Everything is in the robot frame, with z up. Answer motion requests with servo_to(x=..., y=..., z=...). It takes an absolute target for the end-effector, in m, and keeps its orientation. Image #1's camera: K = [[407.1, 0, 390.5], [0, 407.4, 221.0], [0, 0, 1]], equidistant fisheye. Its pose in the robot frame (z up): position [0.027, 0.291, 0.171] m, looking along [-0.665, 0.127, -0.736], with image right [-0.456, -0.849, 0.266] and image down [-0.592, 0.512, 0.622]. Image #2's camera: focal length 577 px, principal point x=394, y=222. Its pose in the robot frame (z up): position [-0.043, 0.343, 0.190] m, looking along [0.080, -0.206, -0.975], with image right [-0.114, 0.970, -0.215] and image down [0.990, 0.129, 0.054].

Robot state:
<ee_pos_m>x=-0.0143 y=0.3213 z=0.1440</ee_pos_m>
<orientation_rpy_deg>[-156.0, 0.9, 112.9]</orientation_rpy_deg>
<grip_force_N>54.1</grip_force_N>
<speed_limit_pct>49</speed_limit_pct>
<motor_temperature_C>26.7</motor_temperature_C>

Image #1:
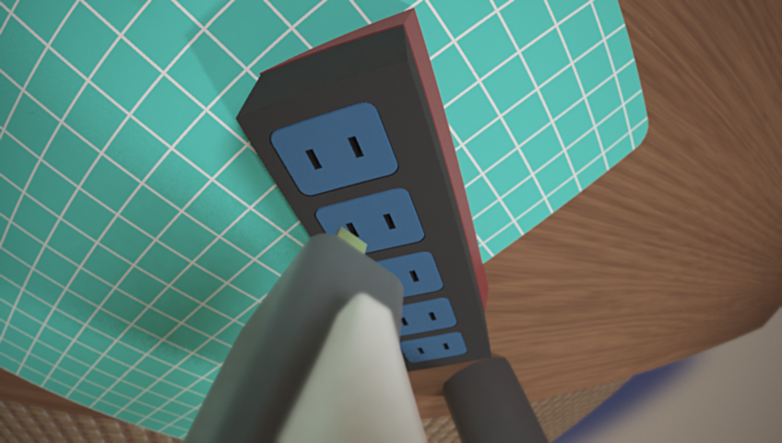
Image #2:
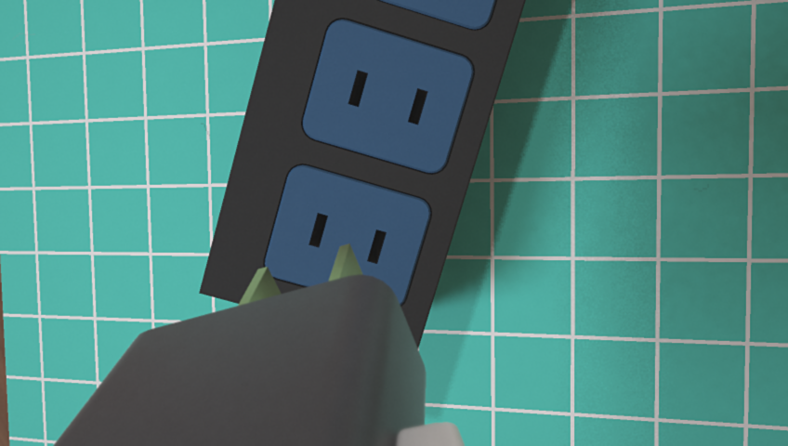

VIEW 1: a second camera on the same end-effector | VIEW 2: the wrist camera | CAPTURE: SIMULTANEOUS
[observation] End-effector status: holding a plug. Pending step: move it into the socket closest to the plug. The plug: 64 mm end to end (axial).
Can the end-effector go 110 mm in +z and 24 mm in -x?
servo_to(x=-0.0383, y=0.3213, z=0.2540)
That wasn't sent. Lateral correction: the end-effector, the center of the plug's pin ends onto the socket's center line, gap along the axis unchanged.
servo_to(x=-0.0136, y=0.3248, z=0.1430)
